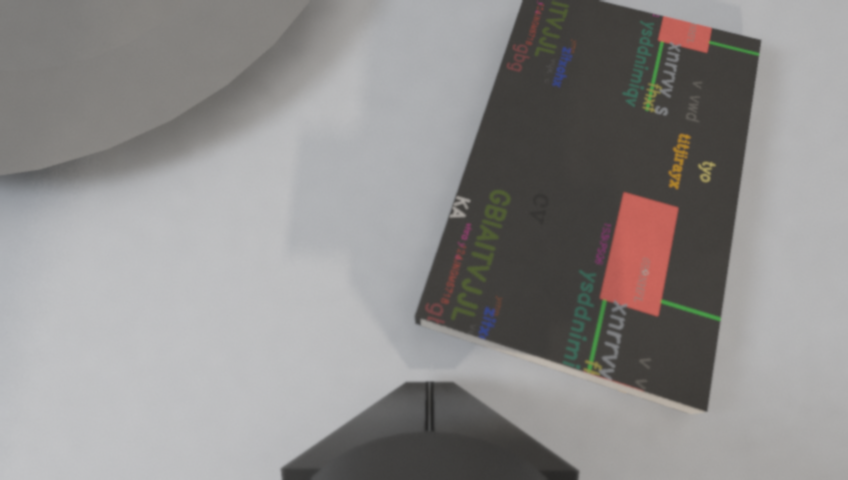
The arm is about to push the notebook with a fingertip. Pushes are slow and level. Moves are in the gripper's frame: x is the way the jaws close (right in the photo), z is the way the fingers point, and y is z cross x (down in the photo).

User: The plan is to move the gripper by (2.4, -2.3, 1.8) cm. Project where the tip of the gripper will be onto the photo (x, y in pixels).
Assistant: (506, 292)

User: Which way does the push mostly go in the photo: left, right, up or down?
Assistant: up

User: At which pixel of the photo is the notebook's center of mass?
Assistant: (599, 173)

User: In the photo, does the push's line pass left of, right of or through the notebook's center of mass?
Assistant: Through it

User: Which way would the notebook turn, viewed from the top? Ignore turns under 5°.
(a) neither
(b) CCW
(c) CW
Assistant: a

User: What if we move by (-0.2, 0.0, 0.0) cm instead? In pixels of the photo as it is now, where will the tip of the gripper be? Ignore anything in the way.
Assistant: (422, 388)

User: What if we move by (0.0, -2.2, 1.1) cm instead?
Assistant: (428, 304)

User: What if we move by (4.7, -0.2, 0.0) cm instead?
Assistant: (585, 382)

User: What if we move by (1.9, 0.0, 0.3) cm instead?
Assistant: (490, 382)
